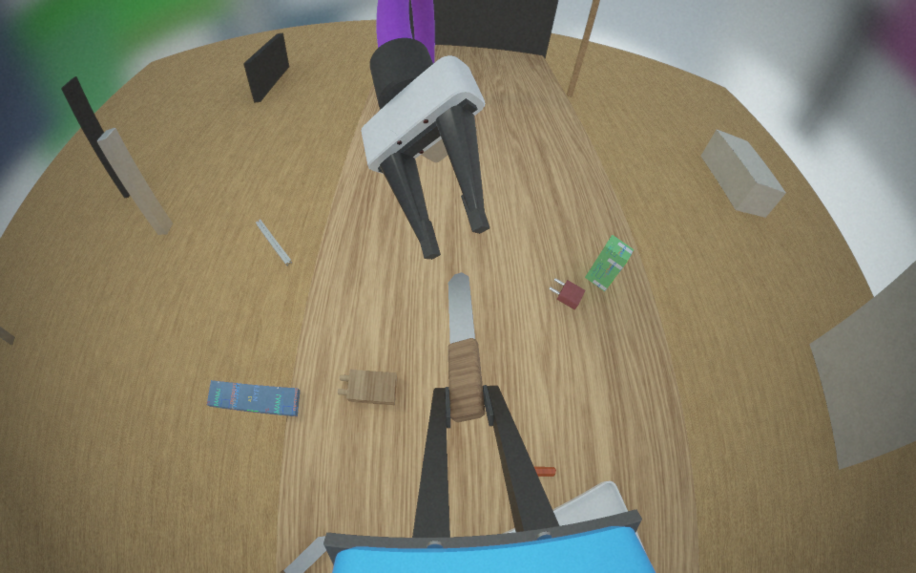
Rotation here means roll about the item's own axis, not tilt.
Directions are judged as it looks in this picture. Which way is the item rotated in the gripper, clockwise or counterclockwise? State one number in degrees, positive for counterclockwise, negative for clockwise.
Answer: +20.5

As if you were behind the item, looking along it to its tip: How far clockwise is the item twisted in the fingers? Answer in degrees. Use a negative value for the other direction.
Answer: -20.5

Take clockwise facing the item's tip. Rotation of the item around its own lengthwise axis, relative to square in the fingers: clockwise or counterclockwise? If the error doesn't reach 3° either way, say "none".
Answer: Clockwise
